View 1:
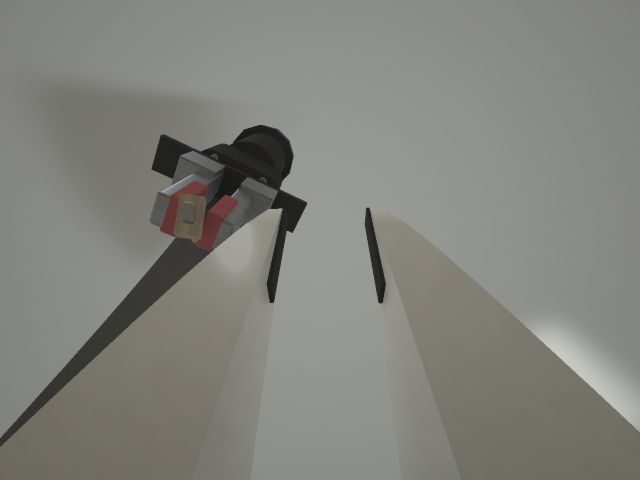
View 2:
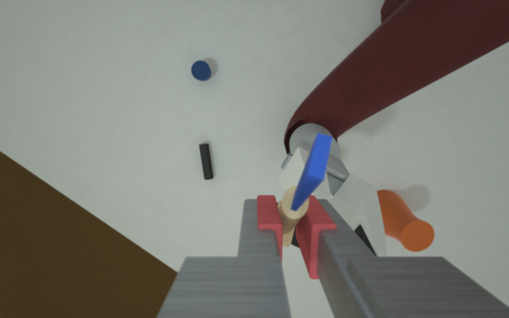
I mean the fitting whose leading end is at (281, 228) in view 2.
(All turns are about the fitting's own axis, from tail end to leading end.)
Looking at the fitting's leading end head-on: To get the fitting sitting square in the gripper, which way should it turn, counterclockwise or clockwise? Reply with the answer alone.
Clockwise
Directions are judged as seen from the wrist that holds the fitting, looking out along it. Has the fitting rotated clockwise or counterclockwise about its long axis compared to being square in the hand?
Clockwise
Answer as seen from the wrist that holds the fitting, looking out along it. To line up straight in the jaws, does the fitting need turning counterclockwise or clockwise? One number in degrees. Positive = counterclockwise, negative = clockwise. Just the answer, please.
18
